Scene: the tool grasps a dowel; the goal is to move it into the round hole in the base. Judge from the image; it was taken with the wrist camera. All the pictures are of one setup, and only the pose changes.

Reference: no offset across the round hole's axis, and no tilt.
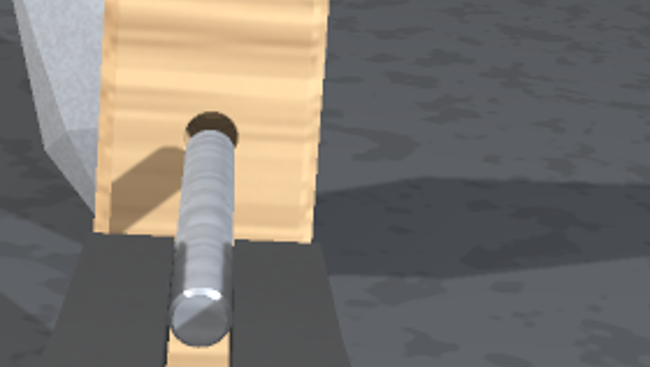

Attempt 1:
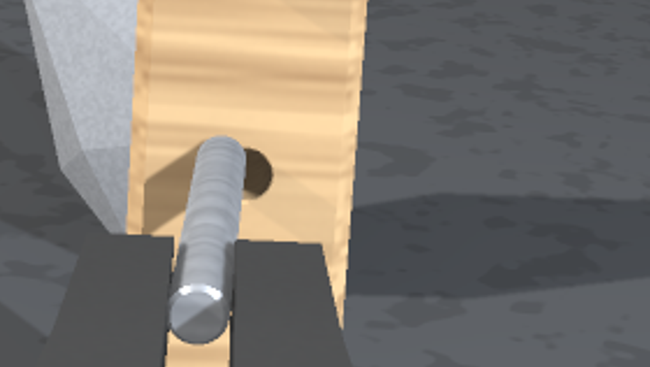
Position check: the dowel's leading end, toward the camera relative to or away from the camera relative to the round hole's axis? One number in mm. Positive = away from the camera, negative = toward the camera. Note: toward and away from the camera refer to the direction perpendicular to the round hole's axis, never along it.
-2
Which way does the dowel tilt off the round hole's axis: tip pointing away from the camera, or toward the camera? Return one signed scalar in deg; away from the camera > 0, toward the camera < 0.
+1.2
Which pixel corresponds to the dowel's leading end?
[221, 158]
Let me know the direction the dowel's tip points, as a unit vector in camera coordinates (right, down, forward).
[-0.02, -0.18, 0.98]
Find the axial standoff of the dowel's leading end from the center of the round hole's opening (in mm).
0

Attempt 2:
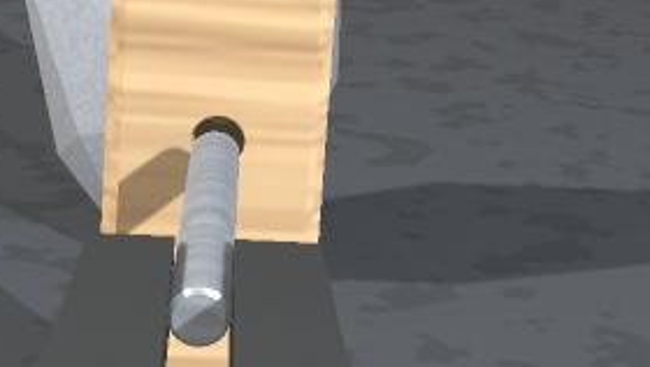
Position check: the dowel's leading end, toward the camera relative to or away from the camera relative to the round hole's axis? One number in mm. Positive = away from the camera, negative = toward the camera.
0
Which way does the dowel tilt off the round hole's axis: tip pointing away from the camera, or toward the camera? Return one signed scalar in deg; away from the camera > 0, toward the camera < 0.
+0.2
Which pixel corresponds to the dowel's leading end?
[215, 153]
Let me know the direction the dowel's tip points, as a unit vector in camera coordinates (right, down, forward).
[-0.04, -0.19, 0.98]
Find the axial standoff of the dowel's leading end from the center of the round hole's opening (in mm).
4

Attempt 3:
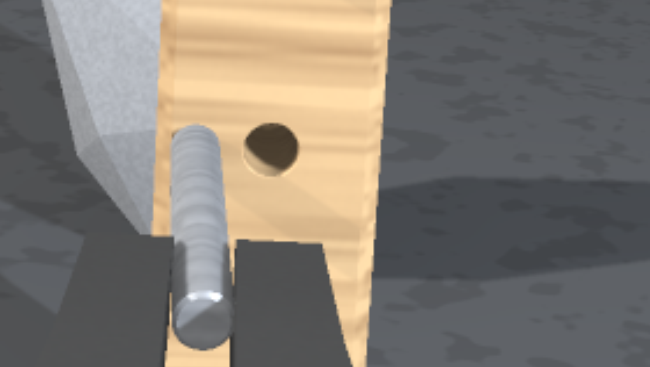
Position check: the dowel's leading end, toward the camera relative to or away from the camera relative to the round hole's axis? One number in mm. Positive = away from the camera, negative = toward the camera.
0
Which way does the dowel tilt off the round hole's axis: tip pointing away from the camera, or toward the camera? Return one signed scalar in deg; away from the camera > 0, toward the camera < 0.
-1.0
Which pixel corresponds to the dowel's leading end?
[195, 146]
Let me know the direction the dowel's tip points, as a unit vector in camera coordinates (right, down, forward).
[-0.10, -0.22, 0.97]
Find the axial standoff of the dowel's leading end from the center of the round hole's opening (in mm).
0

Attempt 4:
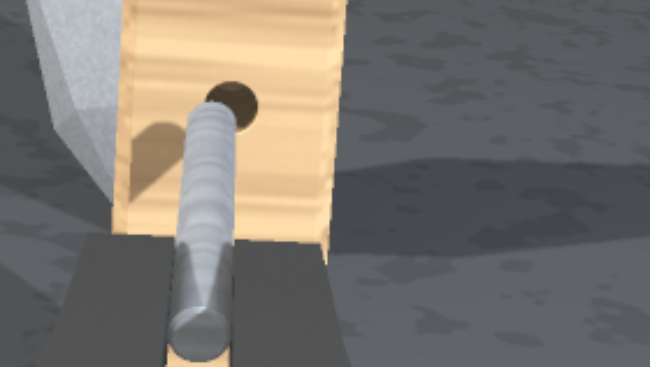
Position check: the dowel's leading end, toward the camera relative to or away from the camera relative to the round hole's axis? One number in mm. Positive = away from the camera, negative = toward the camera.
0
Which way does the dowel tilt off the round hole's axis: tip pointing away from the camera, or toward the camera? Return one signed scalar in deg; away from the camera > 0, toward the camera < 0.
-6.3
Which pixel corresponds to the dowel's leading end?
[211, 122]
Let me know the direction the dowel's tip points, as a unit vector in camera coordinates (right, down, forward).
[-0.04, -0.31, 0.95]
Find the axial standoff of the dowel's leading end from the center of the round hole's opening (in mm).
4

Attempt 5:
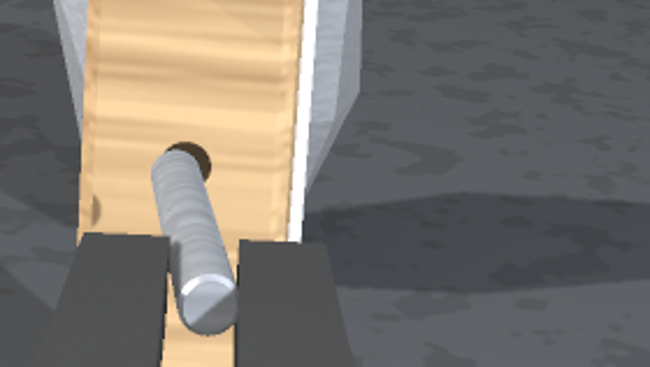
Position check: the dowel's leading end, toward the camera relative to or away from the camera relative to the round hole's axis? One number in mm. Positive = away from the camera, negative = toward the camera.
-3
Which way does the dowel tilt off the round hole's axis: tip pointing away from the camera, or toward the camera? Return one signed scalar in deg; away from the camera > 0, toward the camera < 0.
+7.3
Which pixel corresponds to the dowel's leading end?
[175, 173]
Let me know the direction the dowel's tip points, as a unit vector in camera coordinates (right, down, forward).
[-0.16, -0.12, 0.98]
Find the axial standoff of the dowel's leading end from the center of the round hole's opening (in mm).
11

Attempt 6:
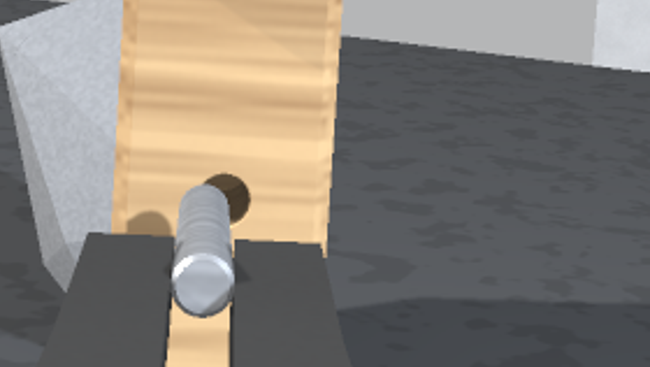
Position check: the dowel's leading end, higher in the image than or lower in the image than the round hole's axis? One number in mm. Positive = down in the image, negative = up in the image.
-1
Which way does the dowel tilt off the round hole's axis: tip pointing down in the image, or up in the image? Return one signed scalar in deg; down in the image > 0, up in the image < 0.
+6.2
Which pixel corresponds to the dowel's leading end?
[203, 208]
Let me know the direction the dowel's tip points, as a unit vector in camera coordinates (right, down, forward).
[-0.07, 0.01, 1.00]
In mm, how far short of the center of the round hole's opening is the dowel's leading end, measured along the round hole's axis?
Unclear from nearly end-on: about 0 to 13 mm. A side view would settle it.

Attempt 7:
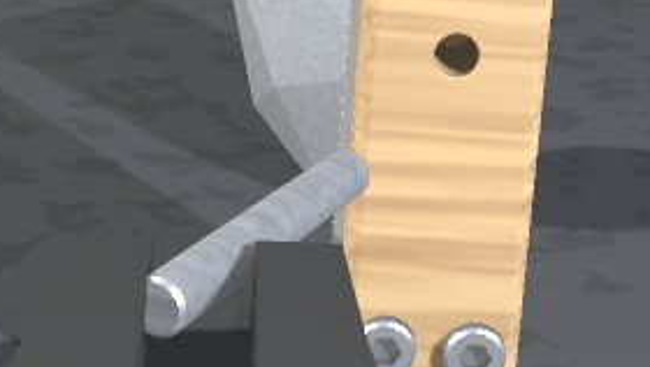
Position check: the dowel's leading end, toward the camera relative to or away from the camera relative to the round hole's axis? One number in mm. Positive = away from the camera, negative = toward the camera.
0
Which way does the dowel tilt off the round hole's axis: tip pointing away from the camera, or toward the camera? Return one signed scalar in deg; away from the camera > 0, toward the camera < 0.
+4.3
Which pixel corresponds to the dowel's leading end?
[347, 172]
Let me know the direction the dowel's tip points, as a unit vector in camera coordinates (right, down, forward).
[0.38, -0.14, 0.91]
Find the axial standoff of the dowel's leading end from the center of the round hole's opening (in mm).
33
